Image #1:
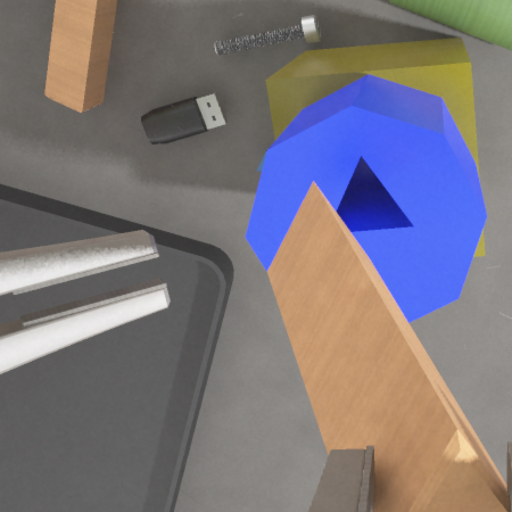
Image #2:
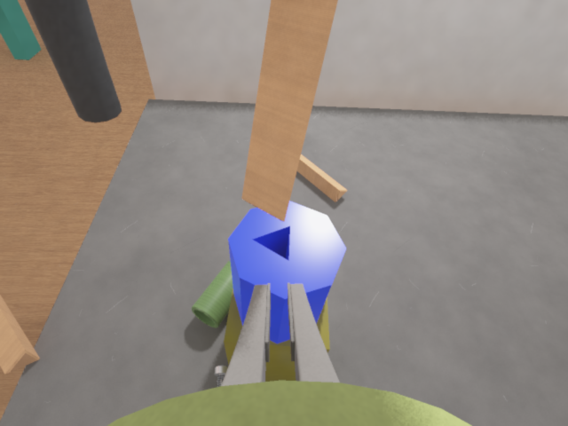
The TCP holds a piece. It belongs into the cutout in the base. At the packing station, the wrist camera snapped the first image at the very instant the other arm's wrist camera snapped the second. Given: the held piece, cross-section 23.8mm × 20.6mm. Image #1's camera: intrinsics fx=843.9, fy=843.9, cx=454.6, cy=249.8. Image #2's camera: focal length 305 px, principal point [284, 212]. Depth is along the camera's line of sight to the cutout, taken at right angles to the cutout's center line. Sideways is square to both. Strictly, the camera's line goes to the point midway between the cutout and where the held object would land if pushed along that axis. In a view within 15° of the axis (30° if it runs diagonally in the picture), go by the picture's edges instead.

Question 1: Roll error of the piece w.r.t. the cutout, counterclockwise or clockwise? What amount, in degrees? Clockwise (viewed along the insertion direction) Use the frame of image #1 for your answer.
4° clockwise
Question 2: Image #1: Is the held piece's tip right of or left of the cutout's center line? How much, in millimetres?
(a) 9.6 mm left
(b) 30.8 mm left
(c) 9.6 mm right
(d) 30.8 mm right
a
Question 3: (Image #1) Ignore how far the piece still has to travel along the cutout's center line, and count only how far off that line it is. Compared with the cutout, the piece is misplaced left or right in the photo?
Left
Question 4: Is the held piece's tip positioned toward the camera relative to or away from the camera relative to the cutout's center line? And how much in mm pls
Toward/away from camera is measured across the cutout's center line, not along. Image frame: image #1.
0.5 mm toward
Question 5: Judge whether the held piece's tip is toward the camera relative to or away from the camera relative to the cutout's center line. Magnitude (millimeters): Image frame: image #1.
0.5 mm toward
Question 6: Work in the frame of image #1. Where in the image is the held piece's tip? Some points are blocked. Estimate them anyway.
[316, 235]
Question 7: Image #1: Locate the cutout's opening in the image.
[367, 205]
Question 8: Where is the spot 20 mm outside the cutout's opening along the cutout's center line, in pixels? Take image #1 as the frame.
[361, 227]
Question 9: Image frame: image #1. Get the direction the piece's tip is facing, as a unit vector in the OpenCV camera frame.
[-0.33, -0.39, 0.86]
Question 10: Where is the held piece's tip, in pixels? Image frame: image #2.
[271, 207]
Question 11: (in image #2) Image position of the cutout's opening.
[277, 241]
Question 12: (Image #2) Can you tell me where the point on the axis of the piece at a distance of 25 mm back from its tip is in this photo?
[281, 155]
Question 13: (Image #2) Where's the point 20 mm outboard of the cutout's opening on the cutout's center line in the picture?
[279, 218]
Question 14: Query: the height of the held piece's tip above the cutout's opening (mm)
37.5
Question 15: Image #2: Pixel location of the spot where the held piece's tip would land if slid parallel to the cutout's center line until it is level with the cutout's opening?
[268, 253]
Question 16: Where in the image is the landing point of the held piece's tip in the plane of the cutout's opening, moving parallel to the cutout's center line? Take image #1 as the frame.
[334, 192]
